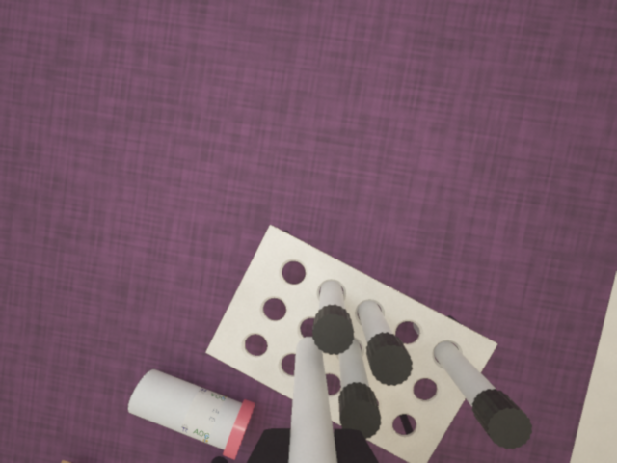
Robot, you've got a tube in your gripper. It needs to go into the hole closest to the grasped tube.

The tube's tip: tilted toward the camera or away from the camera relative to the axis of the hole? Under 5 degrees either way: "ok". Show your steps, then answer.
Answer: Tip at (309, 348)
50 mm back along its center line: (311, 420)
If it were straight, that would be at (298, 422)
The difference has a component of 4.3 px toward the camera
At about 3.17 px/mm, that's 4.3 / 3.17 = 1.4 mm
Its rear end leans asin(1.4 / 50) = 2° that way, so its tip points away from the camera
So: ok
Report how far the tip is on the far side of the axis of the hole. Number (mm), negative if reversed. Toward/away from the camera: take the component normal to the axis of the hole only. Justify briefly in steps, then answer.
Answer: Tip at (309, 348), hole at (311, 330)
Gap along the axis ≈ 23.7 mm
Pushed straight in, it lands at (311, 329)
Its miss has a component of 1.1 px toward the camera
Scale that way ≈ 1.8 px/mm
Offset = 1.1 / 1.8 = 0.6 mm
So: -0.6
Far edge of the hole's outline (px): (310, 342)
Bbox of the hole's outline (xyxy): [299, 318, 323, 342]
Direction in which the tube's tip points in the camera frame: [-0.01, -0.04, 1.00]
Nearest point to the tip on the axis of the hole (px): (308, 350)
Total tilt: 5 degrees
